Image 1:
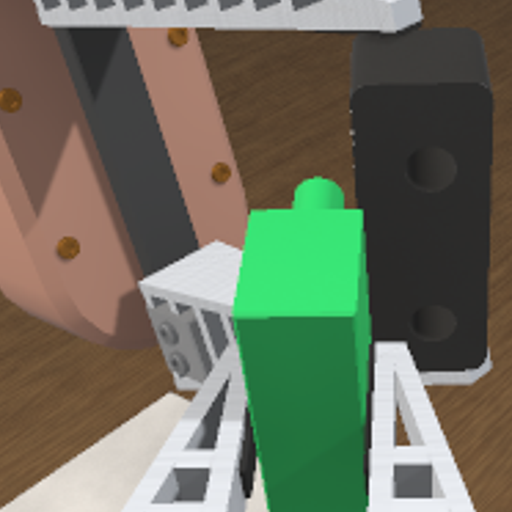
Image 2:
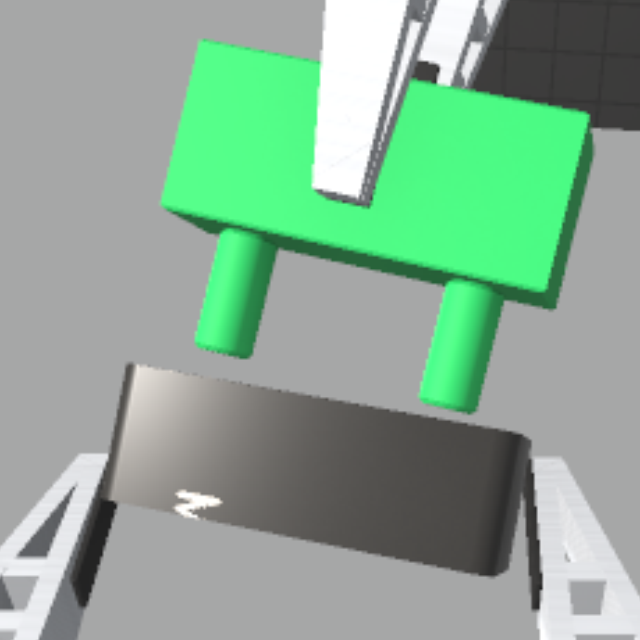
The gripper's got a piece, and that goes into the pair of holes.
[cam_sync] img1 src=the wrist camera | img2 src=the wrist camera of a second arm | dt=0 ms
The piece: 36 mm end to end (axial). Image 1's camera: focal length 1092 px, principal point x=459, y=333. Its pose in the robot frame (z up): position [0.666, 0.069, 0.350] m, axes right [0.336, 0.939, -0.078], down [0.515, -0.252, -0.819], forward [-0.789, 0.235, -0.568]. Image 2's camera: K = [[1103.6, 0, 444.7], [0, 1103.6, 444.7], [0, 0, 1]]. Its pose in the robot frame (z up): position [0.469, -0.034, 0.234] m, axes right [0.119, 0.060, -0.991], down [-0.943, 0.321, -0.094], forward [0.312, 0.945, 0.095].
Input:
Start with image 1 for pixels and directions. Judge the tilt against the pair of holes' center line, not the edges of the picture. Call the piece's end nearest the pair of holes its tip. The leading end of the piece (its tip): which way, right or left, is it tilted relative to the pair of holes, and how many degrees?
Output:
Right, 2°
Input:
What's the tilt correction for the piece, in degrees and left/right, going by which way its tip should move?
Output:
2° left
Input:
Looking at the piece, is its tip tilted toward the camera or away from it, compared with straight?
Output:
toward
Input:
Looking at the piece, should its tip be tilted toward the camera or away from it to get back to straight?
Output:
away
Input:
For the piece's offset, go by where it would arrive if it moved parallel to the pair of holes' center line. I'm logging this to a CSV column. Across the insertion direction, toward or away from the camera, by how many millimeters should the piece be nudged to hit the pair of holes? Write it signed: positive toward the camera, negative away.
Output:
3
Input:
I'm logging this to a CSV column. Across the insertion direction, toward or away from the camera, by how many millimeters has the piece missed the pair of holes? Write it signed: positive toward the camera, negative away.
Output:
-3
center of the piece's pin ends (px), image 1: x=327, y=272
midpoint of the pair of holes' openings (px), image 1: x=431, y=251
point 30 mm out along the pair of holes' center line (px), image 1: x=440, y=376
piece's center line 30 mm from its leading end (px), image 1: x=314, y=412
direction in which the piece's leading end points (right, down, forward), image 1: [-0.03, -0.68, 0.73]
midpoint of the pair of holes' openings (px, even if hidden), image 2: x=347, y=405
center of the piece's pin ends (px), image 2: x=332, y=380
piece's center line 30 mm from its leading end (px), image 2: x=389, y=145
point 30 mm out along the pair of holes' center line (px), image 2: x=386, y=195
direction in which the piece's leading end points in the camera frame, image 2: [-0.24, 0.97, 0.02]
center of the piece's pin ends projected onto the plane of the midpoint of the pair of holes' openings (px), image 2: x=329, y=397
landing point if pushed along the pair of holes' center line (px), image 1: x=327, y=264
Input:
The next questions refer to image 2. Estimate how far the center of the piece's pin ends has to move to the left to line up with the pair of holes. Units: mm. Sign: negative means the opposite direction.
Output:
-3
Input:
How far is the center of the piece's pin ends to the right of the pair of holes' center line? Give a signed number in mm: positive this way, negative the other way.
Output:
-3
